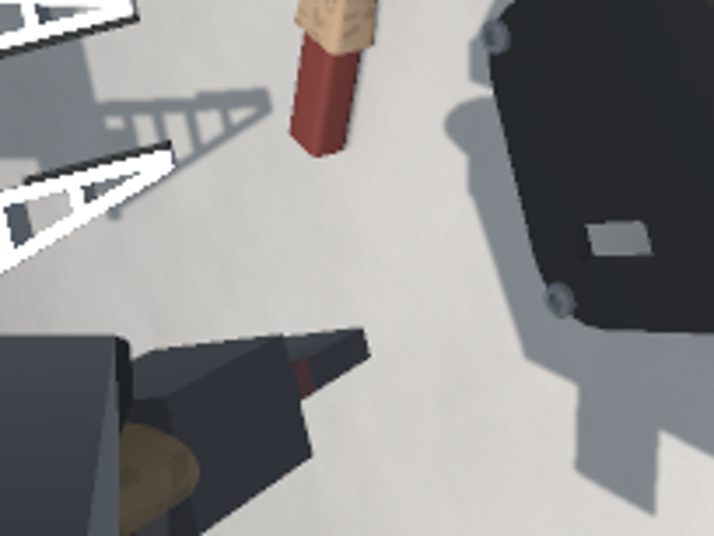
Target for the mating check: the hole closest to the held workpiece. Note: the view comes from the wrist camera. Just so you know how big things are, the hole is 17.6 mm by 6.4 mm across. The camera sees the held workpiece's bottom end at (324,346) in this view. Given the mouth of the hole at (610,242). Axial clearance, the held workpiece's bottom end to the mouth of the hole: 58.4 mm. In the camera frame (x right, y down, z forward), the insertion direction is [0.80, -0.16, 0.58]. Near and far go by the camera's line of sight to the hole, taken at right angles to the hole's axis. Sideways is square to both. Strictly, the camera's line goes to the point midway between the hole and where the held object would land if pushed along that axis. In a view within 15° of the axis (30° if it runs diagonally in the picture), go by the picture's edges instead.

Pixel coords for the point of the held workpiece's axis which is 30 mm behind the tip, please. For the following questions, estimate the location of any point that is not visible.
(178,430)
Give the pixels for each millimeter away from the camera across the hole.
4.0
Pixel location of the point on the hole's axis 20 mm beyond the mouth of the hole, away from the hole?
(523,275)
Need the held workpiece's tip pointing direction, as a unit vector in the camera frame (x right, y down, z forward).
[0.52, -0.10, 0.85]
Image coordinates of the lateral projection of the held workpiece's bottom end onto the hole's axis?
(321,353)
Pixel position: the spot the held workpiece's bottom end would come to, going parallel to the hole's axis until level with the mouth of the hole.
(614,235)
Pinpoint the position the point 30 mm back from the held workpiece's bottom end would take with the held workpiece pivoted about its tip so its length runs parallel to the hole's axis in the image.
(123,422)
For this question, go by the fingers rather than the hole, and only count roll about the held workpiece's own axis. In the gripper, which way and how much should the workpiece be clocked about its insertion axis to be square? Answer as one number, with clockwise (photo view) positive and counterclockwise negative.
21°
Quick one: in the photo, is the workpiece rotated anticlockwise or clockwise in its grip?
It's rotated anticlockwise in its grip.
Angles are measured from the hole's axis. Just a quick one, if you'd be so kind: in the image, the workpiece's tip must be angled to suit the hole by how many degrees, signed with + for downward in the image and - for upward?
+6°
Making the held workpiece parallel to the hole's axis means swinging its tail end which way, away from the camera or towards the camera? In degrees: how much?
Away, 21°
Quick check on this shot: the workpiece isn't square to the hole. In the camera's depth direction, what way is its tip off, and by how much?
Away from the camera, 21°
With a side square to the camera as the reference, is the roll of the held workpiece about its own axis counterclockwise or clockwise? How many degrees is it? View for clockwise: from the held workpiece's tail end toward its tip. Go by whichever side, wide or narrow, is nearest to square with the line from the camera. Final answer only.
Clockwise, 18°
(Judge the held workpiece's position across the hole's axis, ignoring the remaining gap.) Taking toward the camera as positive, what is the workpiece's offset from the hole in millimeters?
2 mm
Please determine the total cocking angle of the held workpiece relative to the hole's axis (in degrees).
22°
